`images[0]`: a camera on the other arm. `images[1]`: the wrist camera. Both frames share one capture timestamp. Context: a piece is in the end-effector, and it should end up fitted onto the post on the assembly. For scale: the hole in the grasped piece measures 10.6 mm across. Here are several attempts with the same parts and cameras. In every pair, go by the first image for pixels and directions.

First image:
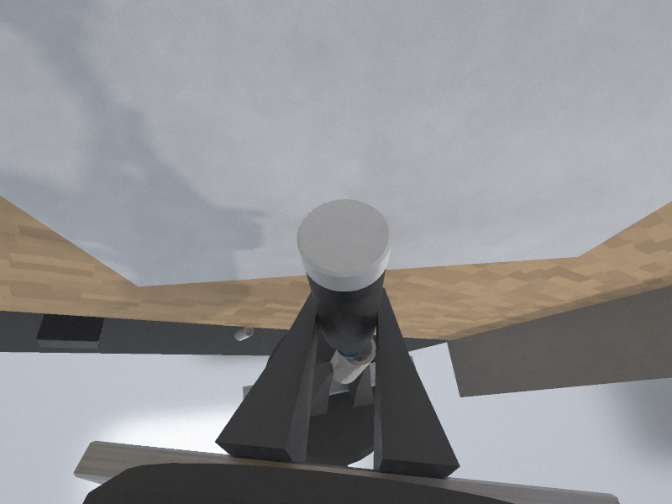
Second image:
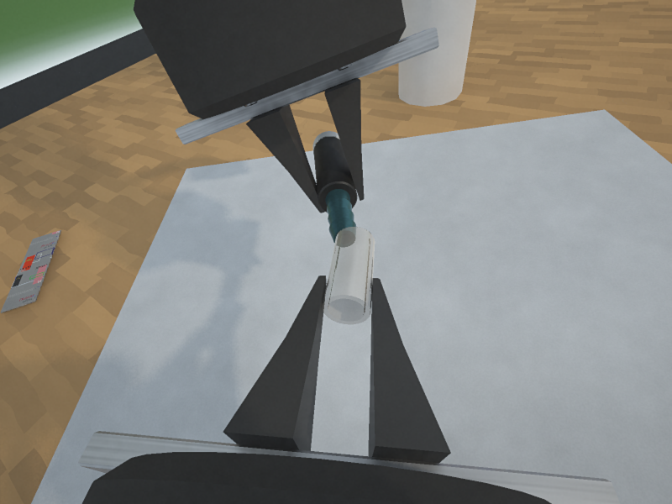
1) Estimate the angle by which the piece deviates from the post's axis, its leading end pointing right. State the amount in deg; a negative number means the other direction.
12

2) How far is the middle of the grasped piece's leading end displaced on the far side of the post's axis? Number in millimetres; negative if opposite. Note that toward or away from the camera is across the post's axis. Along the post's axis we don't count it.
0.8
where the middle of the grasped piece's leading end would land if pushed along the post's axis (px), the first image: (358, 345)
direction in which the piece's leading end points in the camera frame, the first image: [0.16, -0.57, -0.81]
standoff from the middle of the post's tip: 1.8 mm

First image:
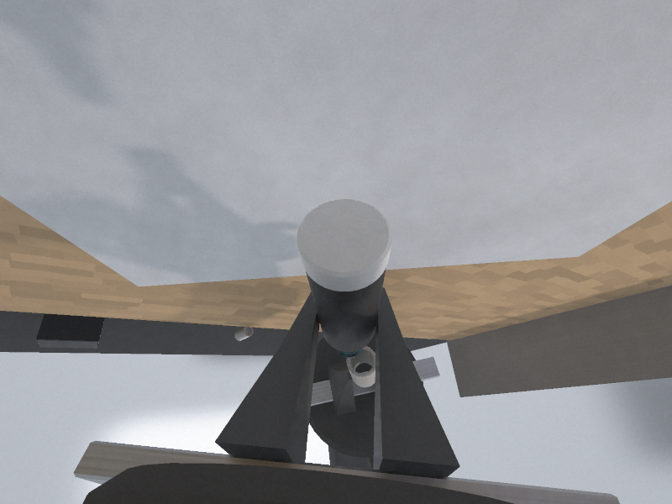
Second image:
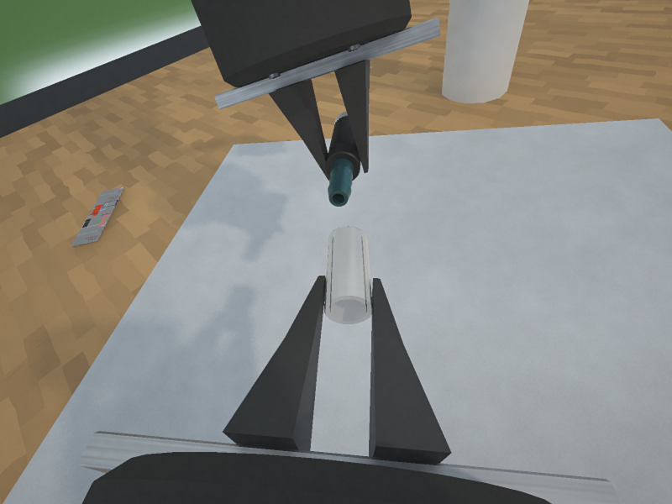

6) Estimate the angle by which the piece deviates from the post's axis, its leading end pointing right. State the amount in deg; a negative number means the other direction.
-4

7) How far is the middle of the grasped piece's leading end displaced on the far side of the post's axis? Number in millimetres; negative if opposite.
1.2
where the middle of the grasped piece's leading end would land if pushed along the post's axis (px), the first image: (363, 344)
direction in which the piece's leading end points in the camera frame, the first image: [-0.12, -0.52, -0.85]
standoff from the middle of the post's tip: 25.6 mm

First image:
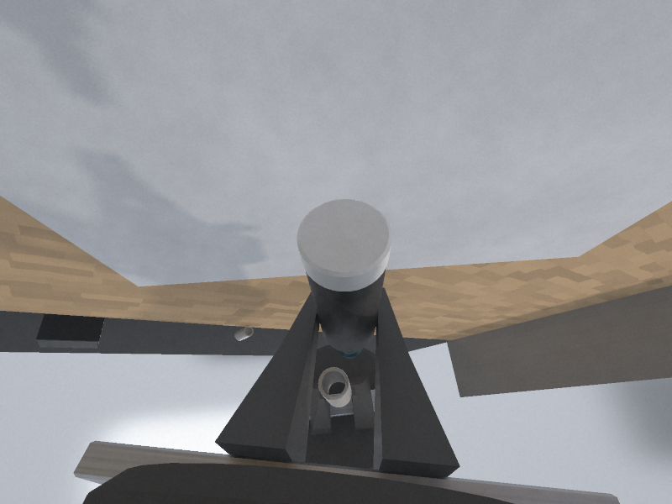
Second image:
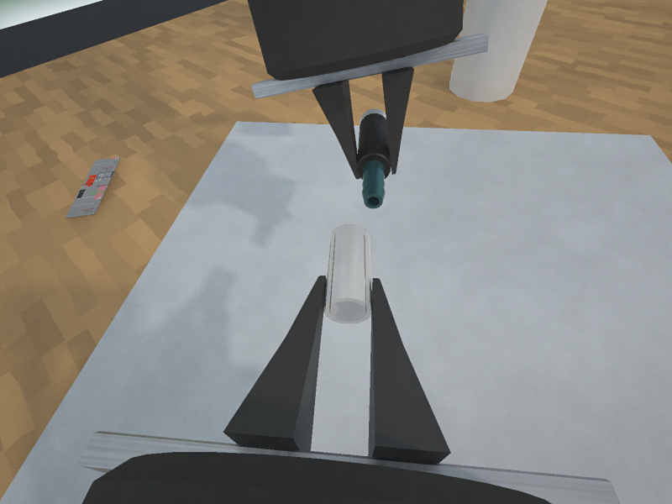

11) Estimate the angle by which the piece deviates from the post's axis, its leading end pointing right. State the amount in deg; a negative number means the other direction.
-2

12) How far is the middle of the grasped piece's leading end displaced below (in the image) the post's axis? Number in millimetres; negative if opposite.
7.6
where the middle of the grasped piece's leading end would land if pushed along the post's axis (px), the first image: (328, 369)
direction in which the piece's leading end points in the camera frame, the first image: [-0.09, -0.52, -0.85]
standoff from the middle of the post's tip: 29.5 mm

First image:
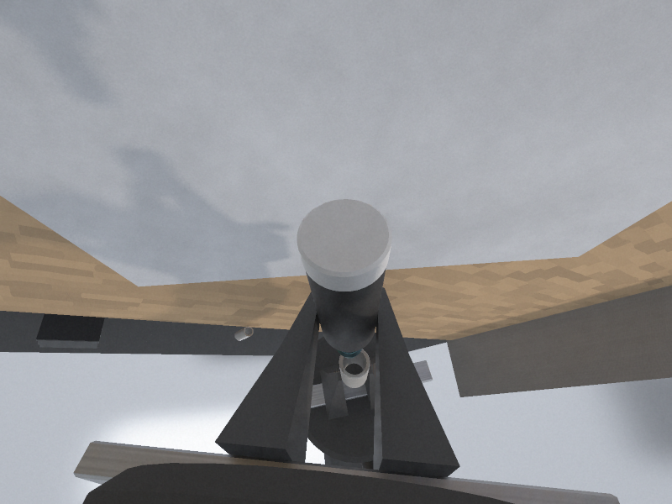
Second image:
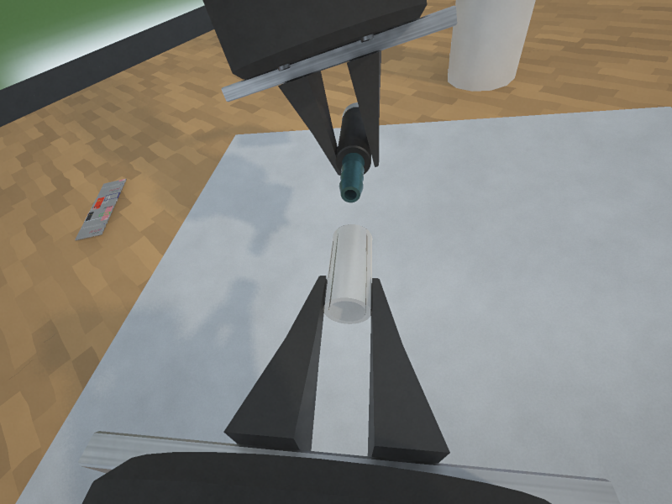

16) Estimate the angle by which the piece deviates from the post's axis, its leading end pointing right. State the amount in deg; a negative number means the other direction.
0

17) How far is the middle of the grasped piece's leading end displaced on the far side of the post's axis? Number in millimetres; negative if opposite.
0.5
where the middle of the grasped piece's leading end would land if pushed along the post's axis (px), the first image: (354, 346)
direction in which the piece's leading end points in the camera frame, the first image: [-0.04, -0.51, -0.86]
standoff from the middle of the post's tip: 25.3 mm

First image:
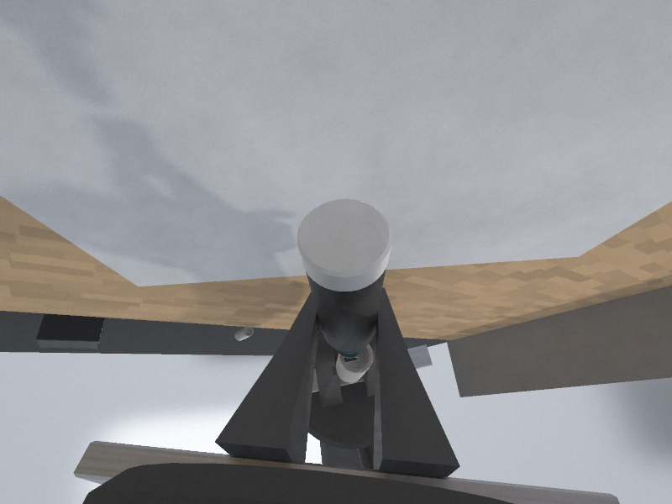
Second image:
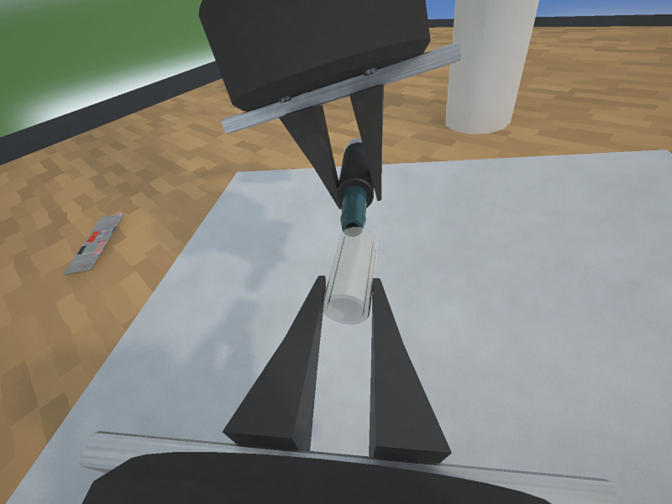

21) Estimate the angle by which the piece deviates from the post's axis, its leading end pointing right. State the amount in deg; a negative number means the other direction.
6

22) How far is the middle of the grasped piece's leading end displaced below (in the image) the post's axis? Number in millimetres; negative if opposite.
0.4
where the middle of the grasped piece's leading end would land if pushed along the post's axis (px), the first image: (356, 348)
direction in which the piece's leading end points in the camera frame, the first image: [0.05, -0.49, -0.87]
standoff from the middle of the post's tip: 9.7 mm
